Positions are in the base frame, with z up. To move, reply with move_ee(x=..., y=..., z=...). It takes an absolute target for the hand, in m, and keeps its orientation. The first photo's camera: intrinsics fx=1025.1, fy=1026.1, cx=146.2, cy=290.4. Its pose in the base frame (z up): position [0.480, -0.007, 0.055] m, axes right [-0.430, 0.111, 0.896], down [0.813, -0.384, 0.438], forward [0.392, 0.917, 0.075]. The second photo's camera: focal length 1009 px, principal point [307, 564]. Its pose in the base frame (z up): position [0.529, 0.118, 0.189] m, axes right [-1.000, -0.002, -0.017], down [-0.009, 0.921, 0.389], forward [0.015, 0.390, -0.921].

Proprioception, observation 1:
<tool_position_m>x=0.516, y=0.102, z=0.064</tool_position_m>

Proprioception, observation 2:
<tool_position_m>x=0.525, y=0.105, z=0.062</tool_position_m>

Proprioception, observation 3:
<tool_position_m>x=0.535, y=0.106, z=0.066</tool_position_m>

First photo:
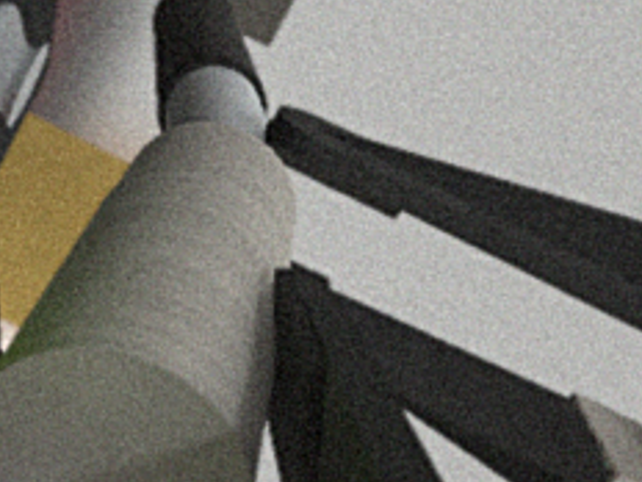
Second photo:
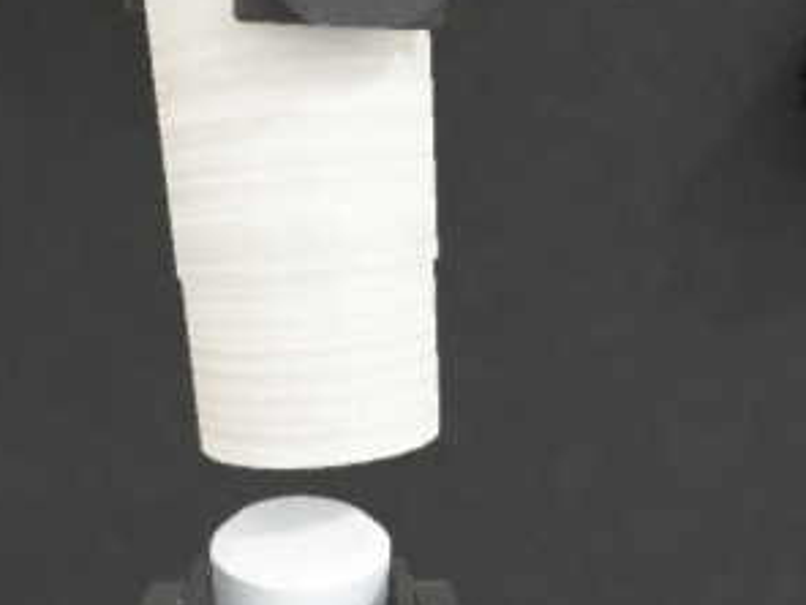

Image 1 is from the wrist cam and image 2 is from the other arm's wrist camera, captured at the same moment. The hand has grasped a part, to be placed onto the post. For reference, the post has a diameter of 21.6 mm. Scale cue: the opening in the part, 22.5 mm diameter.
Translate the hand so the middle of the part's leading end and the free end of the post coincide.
move_ee(x=0.537, y=0.116, z=0.072)
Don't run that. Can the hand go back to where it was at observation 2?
move_ee(x=0.525, y=0.105, z=0.062)
